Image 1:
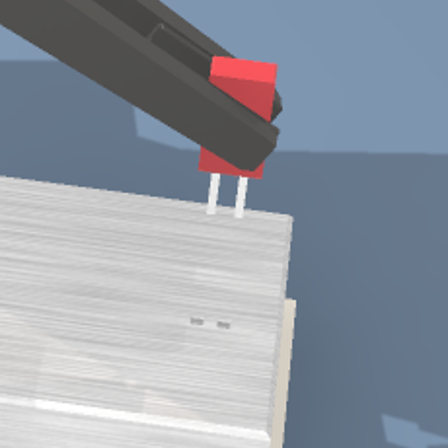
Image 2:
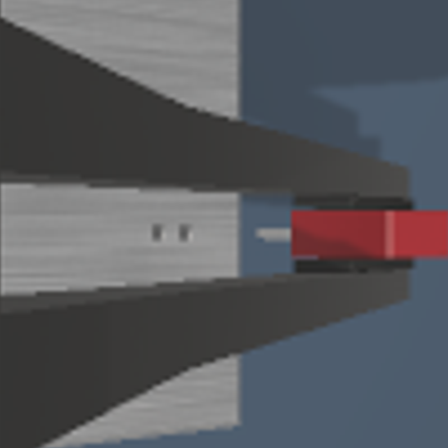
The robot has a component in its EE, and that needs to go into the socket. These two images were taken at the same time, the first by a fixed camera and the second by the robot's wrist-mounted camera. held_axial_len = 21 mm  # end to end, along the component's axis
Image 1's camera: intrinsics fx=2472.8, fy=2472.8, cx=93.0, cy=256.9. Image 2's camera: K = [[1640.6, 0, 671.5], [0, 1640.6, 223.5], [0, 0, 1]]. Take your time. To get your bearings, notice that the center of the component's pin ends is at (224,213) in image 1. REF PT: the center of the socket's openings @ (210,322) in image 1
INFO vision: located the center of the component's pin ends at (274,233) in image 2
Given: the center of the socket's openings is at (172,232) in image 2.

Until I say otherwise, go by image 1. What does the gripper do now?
It's lined up and straight, so slide it straight in.
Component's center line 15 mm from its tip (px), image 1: (238,112)
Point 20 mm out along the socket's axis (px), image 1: (227,194)
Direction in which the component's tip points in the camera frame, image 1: [-0.08, 0.82, 0.57]
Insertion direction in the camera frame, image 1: [-0.08, 0.82, 0.57]
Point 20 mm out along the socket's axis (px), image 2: (293,233)
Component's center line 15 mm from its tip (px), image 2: (375,233)
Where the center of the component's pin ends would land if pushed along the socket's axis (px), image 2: (172,232)
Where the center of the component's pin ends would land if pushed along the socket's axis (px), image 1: (210,322)
